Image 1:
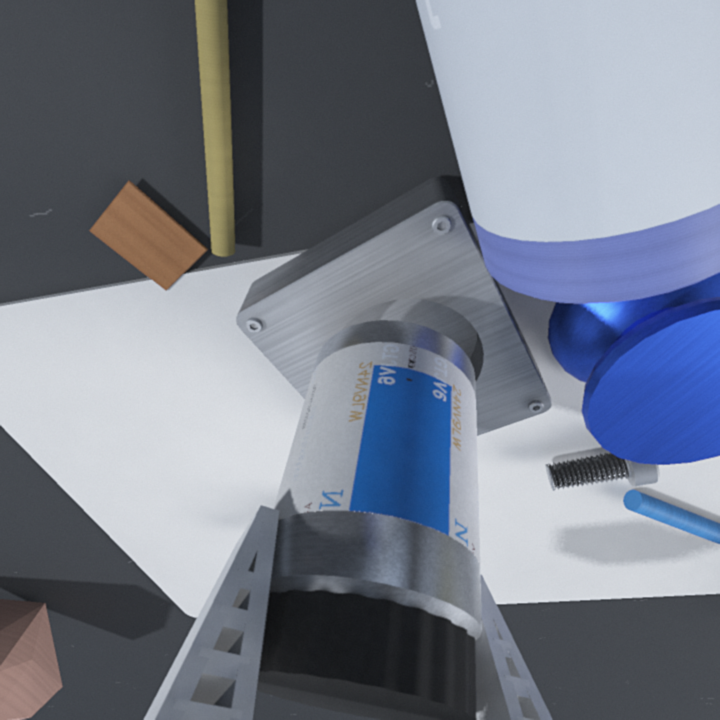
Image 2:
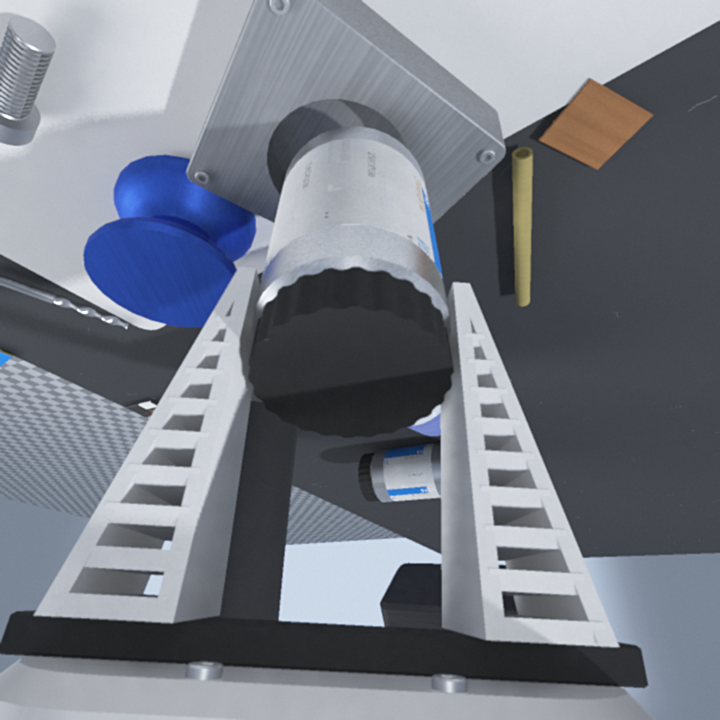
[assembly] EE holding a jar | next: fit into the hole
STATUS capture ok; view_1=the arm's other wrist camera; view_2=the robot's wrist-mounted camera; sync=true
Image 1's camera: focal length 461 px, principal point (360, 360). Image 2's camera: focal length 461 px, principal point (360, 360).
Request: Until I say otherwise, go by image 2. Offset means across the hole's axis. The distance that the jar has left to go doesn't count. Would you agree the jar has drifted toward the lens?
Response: No
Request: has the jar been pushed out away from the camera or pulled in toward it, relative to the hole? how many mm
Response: pushed out away from the camera, 1.7 mm
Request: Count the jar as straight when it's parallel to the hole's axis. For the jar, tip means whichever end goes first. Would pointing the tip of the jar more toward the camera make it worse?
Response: No
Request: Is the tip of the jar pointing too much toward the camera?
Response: No
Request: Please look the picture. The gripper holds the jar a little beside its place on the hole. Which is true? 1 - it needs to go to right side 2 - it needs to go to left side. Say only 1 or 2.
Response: 2
